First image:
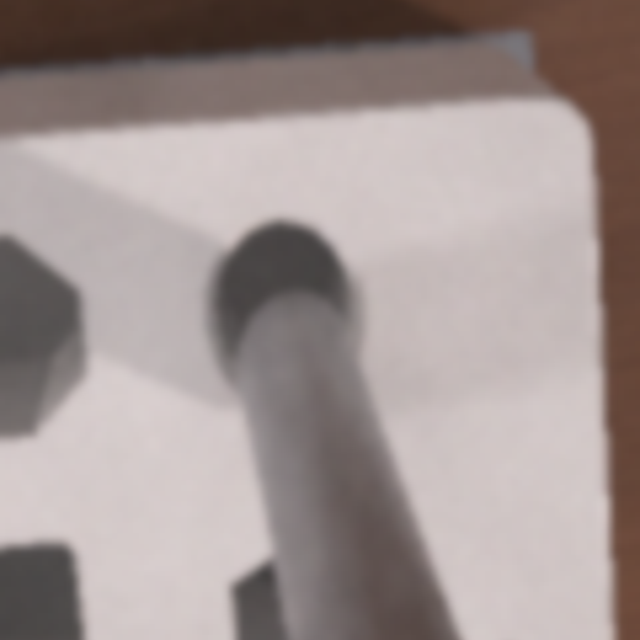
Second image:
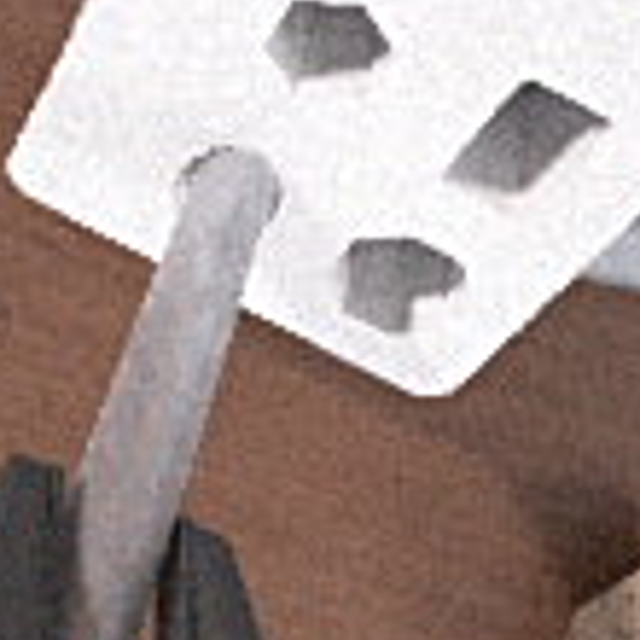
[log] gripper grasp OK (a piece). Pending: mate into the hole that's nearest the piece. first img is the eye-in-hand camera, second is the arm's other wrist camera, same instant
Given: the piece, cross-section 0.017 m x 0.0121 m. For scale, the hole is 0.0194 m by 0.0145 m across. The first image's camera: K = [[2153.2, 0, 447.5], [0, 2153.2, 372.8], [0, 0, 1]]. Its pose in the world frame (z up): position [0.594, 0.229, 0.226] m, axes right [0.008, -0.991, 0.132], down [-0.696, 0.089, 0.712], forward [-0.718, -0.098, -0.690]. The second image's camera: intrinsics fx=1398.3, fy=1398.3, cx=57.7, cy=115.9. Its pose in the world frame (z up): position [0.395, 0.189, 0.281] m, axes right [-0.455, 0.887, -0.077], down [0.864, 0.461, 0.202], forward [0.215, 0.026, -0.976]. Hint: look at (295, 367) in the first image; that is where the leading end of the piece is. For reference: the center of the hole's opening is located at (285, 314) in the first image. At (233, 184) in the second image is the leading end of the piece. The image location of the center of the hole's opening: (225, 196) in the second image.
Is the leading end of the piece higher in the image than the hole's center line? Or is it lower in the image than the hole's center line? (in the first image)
Lower
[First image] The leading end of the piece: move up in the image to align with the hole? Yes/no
Yes
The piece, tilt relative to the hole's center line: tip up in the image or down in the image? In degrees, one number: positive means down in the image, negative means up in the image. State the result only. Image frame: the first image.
-4.2
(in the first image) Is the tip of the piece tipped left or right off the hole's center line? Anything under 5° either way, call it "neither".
neither
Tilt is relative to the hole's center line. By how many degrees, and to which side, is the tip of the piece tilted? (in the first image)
2.4° to the left
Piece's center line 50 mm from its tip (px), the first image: (354, 573)
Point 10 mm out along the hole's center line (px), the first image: (290, 339)
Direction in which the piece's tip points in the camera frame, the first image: [-0.16, -0.33, 0.93]
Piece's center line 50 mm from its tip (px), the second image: (152, 417)
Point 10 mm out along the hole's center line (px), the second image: (211, 239)
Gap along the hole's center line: 2.3 mm
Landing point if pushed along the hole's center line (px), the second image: (236, 174)
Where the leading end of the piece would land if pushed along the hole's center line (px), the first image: (294, 361)
